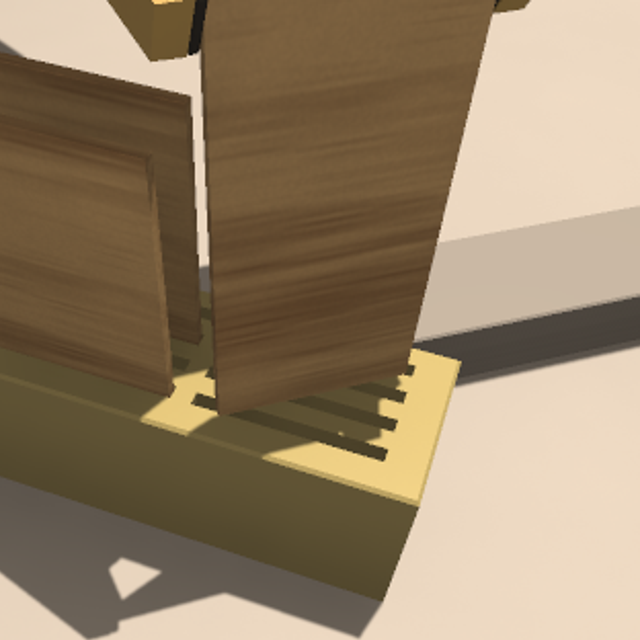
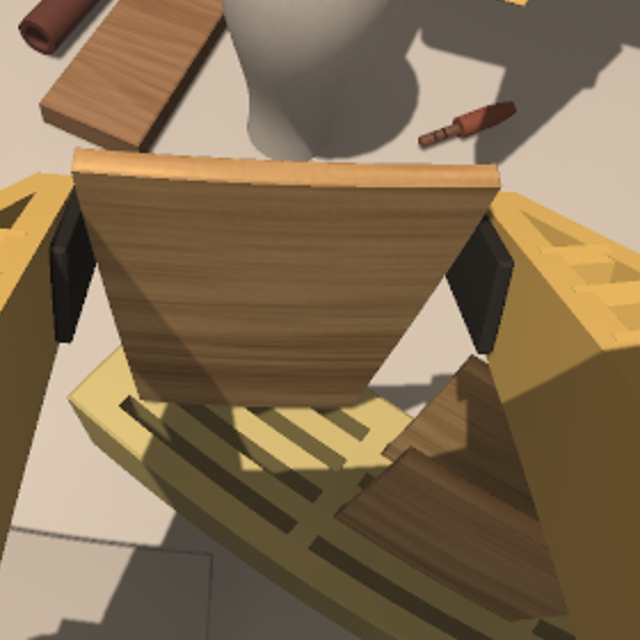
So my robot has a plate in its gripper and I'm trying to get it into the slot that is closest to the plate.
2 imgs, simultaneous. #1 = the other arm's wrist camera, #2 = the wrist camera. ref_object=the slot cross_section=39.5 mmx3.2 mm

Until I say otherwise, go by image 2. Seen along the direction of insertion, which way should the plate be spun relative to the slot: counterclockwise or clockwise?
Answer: It should be spun clockwise.
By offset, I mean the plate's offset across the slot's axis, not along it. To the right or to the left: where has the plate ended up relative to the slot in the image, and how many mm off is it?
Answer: To the left, 2.2 mm
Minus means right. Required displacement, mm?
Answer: -2.2 mm
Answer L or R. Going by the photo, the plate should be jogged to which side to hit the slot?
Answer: R
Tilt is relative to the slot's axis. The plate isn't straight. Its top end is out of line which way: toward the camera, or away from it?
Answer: toward
